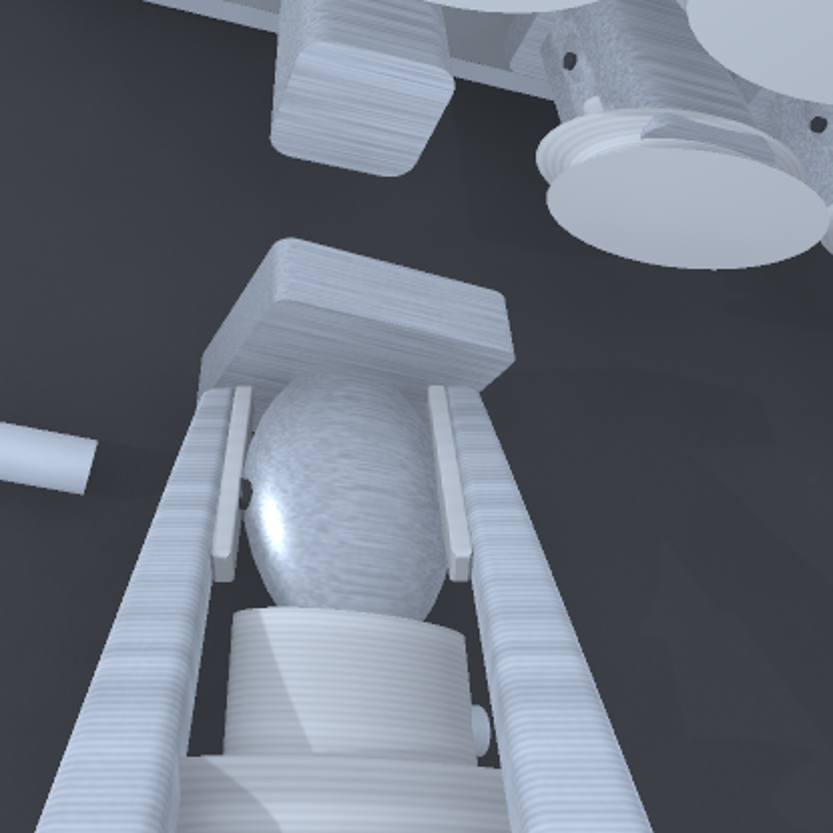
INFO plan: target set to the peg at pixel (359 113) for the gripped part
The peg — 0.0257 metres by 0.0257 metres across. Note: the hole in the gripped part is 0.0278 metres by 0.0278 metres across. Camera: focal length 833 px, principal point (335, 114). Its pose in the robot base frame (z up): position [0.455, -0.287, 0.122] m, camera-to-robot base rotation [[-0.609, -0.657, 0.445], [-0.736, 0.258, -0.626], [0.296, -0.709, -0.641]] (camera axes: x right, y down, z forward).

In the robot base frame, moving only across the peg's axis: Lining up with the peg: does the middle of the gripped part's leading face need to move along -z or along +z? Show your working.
Move right ≈ 2.9 mm, along [-0.60, -0.73, 0.33]
Move to the far side ≈ -15.3 mm, along [-0.21, -0.25, -0.95]
z: 2.9 × 0.33 + -15.3 × -0.95 = 15.5 mm
Answer: +z

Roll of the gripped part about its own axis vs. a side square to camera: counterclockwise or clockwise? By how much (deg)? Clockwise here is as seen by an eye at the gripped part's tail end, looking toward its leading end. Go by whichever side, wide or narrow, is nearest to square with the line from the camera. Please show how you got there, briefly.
Across its leading end, its midline runs from (235, 302) to (450, 352)
Square to the camera, that would run from (229, 330) to (465, 326)
So it's rolled about 25° clockwise
Answer: 25 degrees clockwise

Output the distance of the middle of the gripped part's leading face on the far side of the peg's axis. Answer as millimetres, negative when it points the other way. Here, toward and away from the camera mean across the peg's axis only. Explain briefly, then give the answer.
Leading end at (347, 328), peg at (359, 113)
Gap along the axis ≈ 30.5 mm
Pushed straight on, it lands at (344, 178)
Its miss has a component of 64.6 px to the far side
Scale that way ≈ 4.21 px/mm
Offset = 64.6 / 4.21 = 15.3 mm
Answer: +15.3

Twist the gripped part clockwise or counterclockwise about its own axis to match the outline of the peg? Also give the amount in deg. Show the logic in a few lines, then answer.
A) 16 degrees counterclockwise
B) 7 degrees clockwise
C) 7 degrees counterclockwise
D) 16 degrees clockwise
Across its leading end, its midline runs from (235, 302) to (450, 352)
Matched to the peg, that would run from (231, 309) to (456, 346)
So it's rolled about 7° clockwise
Answer: C

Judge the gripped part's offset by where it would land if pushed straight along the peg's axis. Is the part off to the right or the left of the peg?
It's off to the left.

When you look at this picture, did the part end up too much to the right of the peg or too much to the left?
left

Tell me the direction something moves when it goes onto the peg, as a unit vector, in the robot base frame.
[0.77, -0.63, 0.00]

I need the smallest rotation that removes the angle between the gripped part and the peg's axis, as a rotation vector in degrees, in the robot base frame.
[1, 1, -1]

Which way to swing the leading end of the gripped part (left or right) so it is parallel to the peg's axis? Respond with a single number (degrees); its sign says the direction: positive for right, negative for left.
0

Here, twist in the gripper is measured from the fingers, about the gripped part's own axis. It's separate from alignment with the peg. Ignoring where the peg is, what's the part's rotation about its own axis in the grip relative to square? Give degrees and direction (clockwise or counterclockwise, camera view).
24° clockwise

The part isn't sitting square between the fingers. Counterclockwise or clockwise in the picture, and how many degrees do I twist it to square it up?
Counterclockwise, 24°
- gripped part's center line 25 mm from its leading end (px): (350, 501)
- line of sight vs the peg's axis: 42 degrees
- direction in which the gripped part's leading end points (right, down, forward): [-0.01, -0.70, 0.72]
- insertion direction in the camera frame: [0.00, -0.67, 0.74]
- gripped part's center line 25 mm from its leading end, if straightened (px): (349, 499)
